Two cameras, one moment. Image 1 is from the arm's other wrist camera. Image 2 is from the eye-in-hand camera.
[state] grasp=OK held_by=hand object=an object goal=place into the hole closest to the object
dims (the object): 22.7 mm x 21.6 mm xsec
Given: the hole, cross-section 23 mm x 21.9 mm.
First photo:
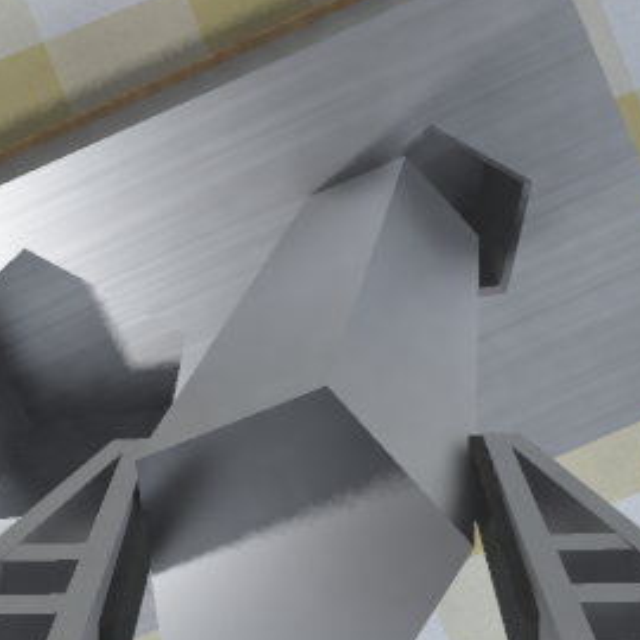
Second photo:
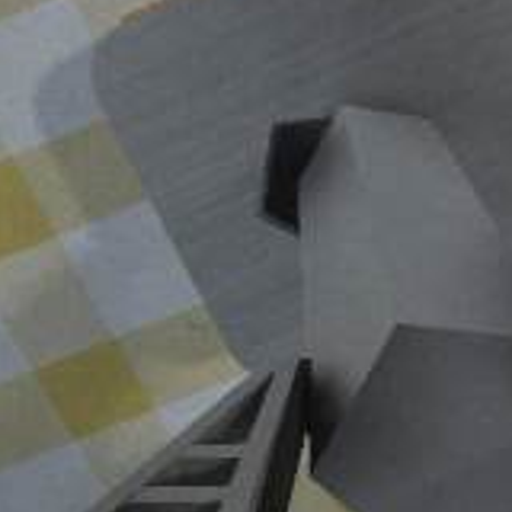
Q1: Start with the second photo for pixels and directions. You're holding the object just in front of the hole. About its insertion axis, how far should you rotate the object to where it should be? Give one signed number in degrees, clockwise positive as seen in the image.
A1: -17.6°
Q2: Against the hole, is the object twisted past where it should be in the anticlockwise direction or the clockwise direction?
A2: clockwise
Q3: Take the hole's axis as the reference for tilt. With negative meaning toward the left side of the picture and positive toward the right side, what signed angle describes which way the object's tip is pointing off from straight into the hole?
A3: -8.1°
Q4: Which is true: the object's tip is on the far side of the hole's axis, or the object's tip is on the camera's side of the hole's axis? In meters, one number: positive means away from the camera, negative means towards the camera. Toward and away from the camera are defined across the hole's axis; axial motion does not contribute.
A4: -0.004
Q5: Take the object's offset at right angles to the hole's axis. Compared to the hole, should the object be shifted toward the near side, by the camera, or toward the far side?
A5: Toward the far side, 4 mm.
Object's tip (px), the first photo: (386,243)
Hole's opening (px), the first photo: (440,222)
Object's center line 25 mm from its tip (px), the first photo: (367,305)
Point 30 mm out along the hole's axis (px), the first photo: (470,298)
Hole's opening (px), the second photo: (330,182)
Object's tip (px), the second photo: (374,170)
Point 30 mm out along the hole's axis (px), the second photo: (306,251)
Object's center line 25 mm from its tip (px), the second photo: (391,226)
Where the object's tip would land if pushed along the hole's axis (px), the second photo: (375,167)
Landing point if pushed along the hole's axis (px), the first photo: (386,240)
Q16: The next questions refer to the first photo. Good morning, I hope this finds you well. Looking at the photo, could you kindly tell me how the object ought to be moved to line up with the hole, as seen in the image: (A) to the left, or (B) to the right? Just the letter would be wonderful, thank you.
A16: B
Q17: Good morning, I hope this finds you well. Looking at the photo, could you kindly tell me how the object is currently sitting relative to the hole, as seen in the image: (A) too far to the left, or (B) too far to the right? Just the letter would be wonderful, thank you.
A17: A
